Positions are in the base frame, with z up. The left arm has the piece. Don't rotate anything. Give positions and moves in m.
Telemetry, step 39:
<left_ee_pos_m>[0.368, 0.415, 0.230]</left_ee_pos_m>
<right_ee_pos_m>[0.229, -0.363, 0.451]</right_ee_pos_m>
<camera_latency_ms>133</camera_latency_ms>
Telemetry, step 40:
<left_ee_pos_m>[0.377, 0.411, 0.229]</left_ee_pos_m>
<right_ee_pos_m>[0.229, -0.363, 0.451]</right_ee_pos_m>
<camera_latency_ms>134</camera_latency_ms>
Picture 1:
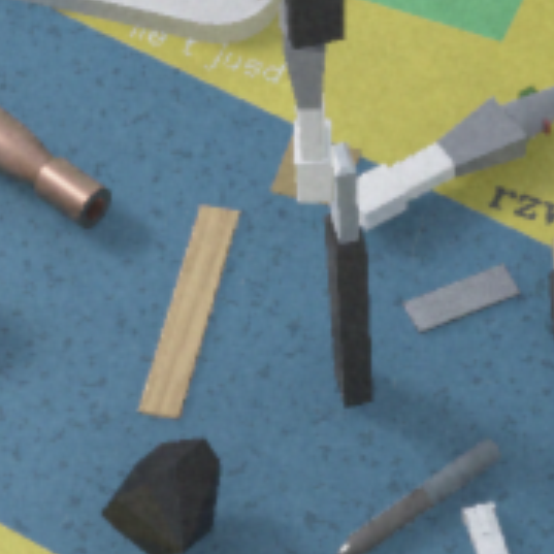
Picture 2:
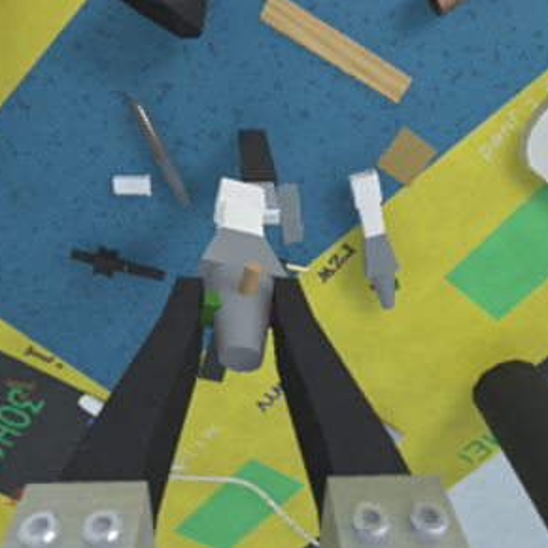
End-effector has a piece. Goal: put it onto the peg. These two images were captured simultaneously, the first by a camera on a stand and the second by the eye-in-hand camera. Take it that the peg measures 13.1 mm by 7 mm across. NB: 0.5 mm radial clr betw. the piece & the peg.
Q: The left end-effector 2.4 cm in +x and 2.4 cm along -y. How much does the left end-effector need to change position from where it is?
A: [0.024, -0.024, 0.000]
